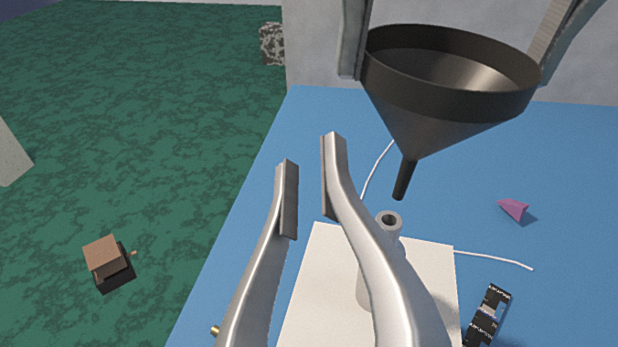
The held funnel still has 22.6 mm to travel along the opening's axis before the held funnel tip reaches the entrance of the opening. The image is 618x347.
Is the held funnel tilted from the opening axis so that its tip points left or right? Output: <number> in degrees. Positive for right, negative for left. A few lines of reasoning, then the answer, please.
Tip at (397, 196)
50 mm back along its center line: (429, 102)
If it were straight, that would be at (417, 102)
The difference has a component of 12.2 px right
At about 2.79 px/mm, that's 12.2 / 2.79 = 4.4 mm
Its back end leans asin(4.4 / 50) = 5° that way, so its tip points left
Final answer: -5
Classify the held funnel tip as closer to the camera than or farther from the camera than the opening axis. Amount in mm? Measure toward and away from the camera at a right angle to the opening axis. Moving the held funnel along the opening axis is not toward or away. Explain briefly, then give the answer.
Tip at (397, 196), opening at (389, 219)
Gap along the axis ≈ 22.6 mm
Pushed straight in, it lands at (390, 228)
Its miss has a component of 7.6 px closer to the camera
Scale that way ≈ 1.46 px/mm
Offset = 7.6 / 1.46 = 5.2 mm
Final answer: Closer, 5.2 mm
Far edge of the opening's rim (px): (390, 214)
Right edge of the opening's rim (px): (397, 221)
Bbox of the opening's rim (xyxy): [381, 214, 397, 225]
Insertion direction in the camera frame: [0.02, 0.77, 0.64]
